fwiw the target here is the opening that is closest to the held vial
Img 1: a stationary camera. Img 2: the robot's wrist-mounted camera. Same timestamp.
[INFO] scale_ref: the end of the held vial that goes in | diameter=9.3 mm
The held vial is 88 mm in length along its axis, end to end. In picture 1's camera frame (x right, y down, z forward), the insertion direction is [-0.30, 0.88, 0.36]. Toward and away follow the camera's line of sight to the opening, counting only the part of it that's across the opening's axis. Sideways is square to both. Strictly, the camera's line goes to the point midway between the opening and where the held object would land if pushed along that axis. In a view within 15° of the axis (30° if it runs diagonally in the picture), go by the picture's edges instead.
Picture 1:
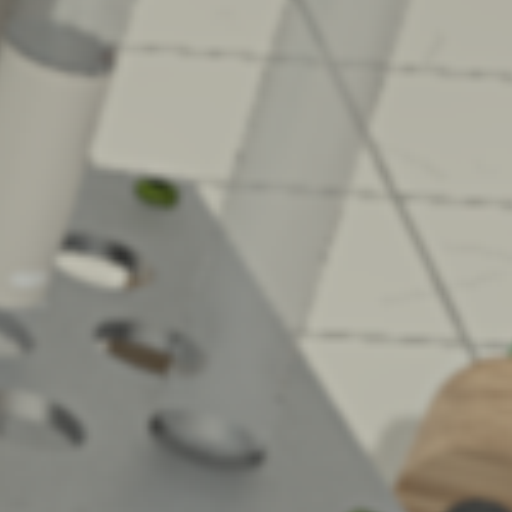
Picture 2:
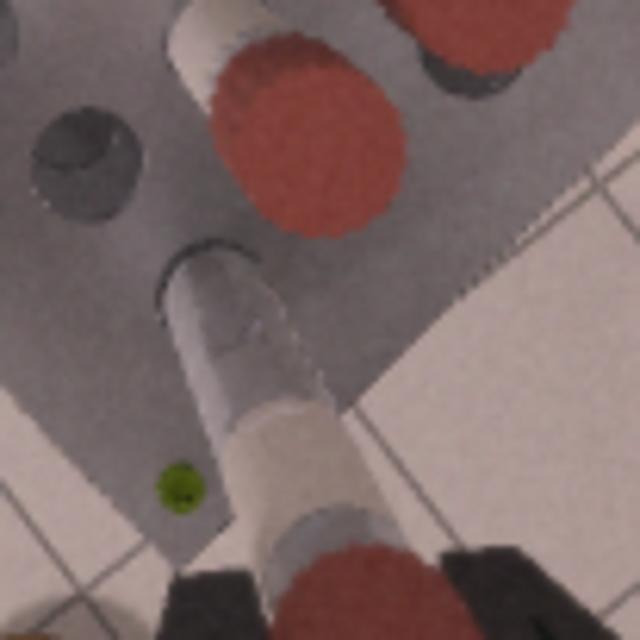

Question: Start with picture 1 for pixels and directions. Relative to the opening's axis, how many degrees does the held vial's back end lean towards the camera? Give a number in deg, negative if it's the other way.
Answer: +1

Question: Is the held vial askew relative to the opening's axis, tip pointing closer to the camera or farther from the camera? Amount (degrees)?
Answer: Farther, 1°

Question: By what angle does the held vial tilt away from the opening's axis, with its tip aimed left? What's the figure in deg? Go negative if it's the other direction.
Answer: 0
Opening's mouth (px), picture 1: [206, 440]
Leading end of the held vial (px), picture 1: [211, 429]
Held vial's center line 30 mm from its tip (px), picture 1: [315, 102]
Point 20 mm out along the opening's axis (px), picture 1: [277, 223]
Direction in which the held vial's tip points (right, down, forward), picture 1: [-0.29, 0.88, 0.38]
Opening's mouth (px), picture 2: [213, 297]
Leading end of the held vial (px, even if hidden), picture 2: [217, 300]
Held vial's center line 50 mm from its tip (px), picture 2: [305, 500]
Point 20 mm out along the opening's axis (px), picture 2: [248, 363]
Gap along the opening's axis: 1 mm
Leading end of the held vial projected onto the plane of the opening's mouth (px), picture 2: [215, 297]
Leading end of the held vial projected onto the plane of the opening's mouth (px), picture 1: [208, 439]
